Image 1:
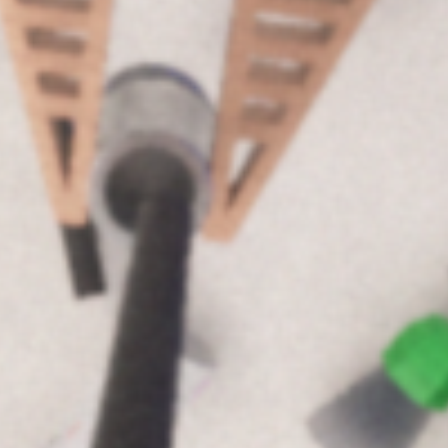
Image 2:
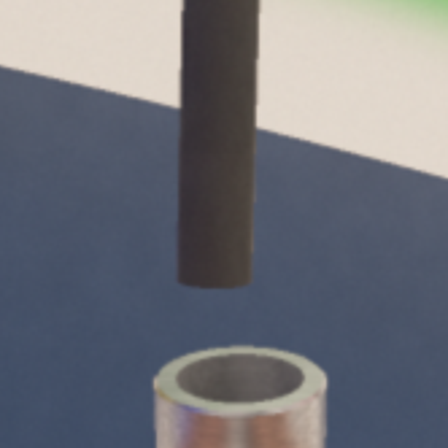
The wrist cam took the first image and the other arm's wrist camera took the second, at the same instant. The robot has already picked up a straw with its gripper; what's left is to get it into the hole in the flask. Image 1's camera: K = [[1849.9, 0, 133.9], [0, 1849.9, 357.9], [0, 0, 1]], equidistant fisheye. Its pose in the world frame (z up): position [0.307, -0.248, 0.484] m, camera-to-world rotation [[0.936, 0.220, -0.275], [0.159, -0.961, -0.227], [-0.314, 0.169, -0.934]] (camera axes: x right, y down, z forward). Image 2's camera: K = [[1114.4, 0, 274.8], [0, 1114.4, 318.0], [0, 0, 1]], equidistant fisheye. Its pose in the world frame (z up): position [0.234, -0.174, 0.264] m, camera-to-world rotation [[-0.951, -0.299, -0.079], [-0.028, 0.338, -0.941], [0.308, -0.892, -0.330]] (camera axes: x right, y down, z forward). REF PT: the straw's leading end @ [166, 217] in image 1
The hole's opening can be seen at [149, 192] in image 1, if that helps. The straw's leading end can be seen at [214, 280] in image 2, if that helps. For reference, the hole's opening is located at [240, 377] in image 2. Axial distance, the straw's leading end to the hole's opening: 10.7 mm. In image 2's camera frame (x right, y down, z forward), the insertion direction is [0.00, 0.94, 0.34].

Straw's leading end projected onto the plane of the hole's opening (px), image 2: [216, 371]
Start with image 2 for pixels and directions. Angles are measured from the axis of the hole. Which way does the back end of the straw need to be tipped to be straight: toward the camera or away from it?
The back end needs to be tipped toward the camera.
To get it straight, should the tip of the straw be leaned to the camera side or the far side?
Lean it 5.4° to the far side.
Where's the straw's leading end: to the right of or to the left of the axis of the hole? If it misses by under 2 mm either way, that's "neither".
Left
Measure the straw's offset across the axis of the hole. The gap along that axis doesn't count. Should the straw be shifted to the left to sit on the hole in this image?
No
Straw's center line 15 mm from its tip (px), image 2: [217, 143]
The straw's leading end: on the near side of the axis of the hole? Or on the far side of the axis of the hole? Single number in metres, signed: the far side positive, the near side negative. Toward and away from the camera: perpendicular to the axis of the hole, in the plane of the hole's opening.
0.0019
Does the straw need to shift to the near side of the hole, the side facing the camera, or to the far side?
near
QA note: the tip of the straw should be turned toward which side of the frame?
Right
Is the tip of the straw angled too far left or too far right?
Too far left
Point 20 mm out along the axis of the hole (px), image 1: [149, 212]
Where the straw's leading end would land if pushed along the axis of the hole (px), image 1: [166, 206]
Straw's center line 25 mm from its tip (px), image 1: [159, 262]
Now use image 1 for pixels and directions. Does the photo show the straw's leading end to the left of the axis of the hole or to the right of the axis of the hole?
Right
